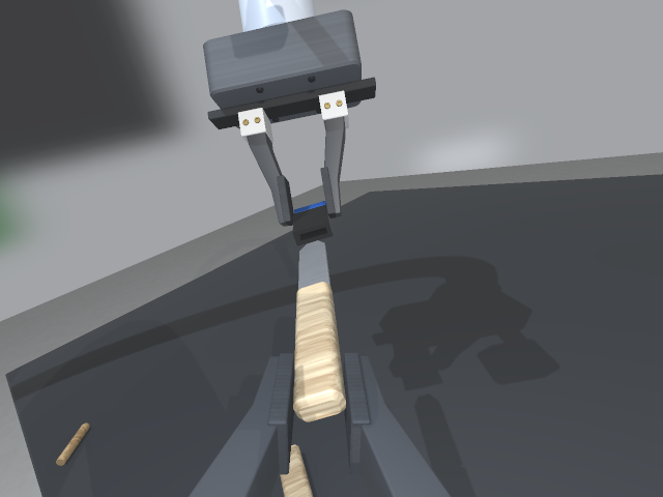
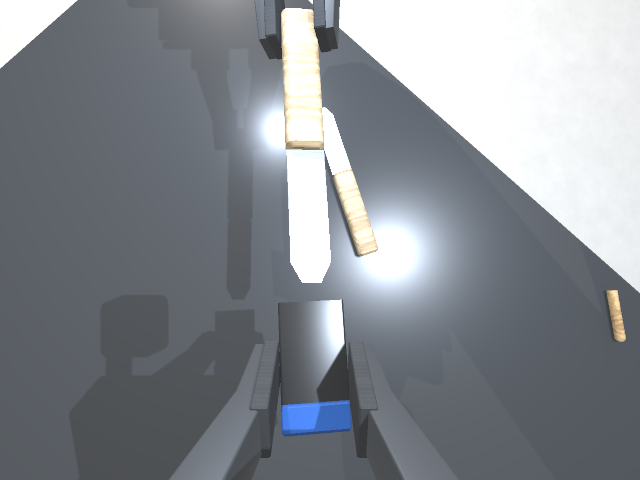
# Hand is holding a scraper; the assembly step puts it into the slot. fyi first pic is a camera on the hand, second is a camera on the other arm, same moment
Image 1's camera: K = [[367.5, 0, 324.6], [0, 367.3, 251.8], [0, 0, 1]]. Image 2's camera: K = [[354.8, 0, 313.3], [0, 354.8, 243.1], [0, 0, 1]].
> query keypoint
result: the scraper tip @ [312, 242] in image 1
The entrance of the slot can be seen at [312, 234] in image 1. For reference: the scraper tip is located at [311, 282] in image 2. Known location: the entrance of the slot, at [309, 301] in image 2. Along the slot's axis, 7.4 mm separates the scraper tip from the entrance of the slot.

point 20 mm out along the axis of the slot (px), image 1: [313, 247]
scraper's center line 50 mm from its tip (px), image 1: [314, 285]
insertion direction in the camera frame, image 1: [-0.05, -0.43, 0.90]
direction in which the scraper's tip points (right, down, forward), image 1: [-0.05, -0.44, 0.90]
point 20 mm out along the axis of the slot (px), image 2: [307, 249]
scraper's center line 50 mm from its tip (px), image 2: [305, 163]
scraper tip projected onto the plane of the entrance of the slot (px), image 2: [312, 301]
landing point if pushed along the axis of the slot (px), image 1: [312, 238]
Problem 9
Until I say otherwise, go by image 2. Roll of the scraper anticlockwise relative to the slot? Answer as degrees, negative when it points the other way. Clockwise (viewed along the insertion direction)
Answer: 3
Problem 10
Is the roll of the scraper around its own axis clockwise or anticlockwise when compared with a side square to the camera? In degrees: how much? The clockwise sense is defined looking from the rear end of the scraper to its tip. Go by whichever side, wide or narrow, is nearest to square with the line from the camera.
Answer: anticlockwise, 8 degrees
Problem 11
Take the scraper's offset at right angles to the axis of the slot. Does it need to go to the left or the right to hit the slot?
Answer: left
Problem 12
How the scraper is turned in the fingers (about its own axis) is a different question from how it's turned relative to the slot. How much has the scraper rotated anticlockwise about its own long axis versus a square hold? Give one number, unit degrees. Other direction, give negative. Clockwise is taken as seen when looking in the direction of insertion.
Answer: 19
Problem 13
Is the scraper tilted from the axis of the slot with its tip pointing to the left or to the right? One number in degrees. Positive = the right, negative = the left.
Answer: 0
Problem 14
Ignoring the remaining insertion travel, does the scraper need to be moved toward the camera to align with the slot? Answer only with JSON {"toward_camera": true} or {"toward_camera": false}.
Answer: {"toward_camera": true}
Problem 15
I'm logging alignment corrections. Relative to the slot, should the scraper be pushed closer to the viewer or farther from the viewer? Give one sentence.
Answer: It should be pushed closer to the viewer.
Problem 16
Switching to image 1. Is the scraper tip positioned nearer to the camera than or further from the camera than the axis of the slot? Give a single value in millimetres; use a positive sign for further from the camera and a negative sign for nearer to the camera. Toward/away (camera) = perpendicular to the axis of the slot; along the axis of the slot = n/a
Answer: 3
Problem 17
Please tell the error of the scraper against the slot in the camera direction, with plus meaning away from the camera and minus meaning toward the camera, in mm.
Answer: +3 mm
